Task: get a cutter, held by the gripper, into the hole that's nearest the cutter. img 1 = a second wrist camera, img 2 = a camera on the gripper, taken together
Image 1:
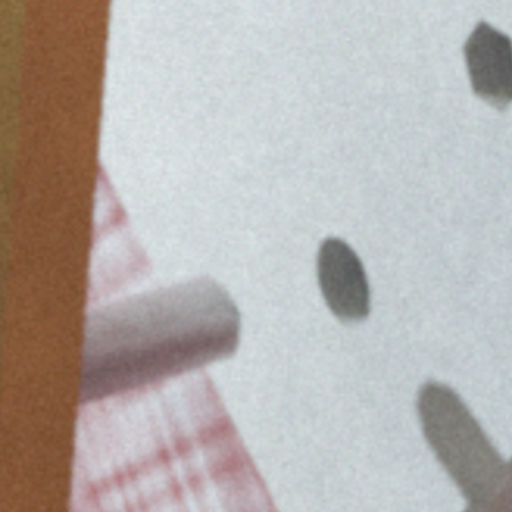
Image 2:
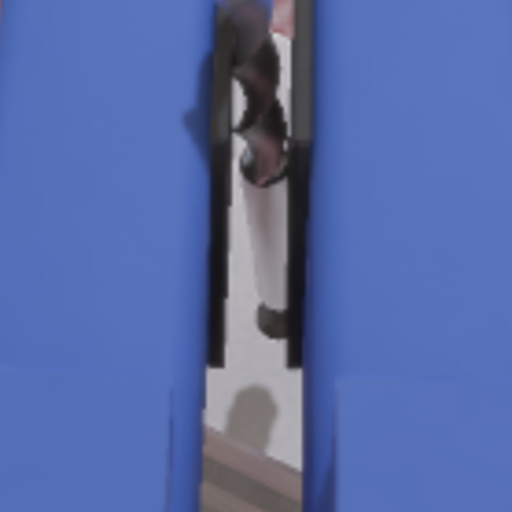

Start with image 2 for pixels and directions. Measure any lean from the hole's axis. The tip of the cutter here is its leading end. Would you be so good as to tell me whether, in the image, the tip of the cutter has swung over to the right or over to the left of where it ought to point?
It has swung 4° over to the right.

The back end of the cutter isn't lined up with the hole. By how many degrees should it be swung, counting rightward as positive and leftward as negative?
+4°

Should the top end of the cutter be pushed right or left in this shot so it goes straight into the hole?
Right.
